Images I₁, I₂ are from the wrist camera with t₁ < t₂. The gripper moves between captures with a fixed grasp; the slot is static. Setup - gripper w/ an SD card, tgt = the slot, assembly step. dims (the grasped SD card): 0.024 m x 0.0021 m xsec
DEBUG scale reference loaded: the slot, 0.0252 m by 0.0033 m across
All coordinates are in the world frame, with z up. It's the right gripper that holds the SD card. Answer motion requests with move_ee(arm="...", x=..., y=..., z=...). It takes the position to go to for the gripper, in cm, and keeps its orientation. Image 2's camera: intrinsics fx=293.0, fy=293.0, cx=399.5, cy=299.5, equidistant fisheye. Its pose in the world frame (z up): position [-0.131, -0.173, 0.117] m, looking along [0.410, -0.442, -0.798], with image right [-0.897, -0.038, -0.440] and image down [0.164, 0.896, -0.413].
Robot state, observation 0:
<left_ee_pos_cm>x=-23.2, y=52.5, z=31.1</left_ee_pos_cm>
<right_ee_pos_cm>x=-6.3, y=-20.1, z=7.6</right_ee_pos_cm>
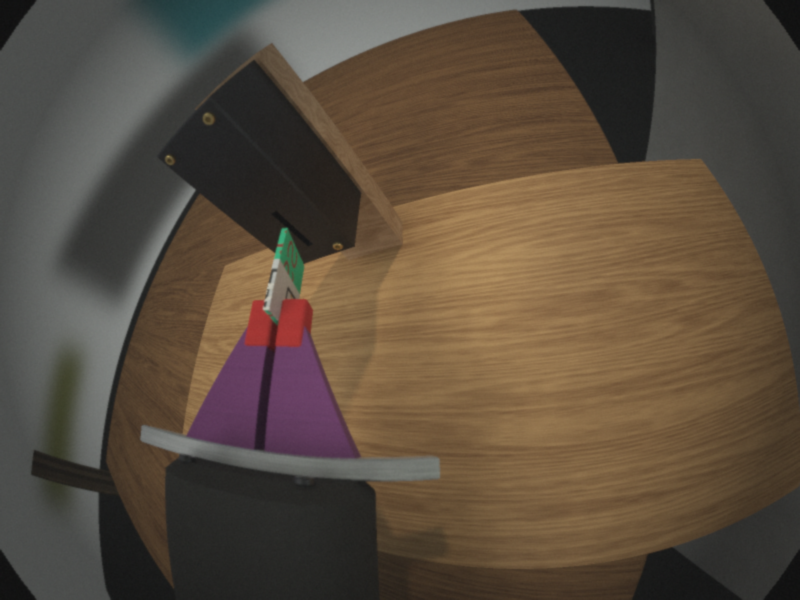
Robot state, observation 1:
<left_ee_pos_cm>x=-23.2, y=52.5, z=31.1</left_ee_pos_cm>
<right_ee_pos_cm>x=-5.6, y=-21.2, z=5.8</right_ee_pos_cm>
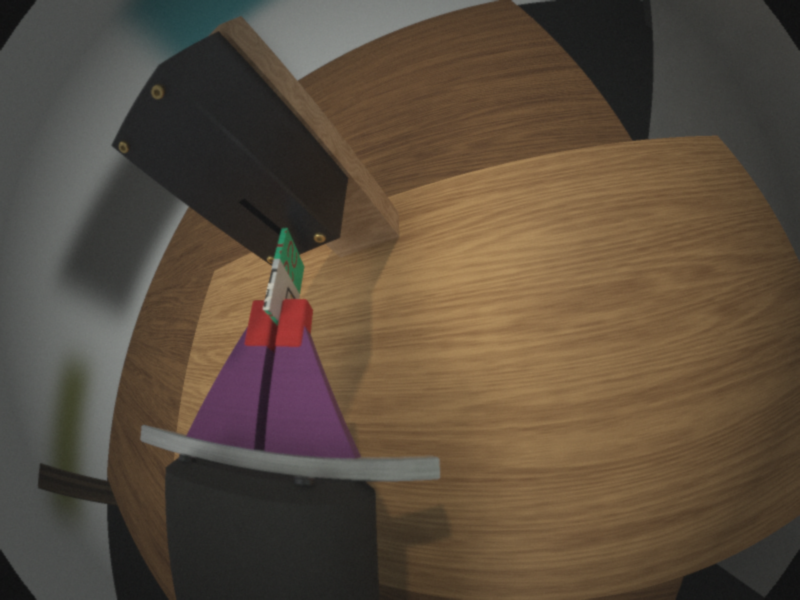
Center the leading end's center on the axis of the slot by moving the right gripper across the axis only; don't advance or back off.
move_ee(arm="right", x=-5.5, y=-21.2, z=7.3)
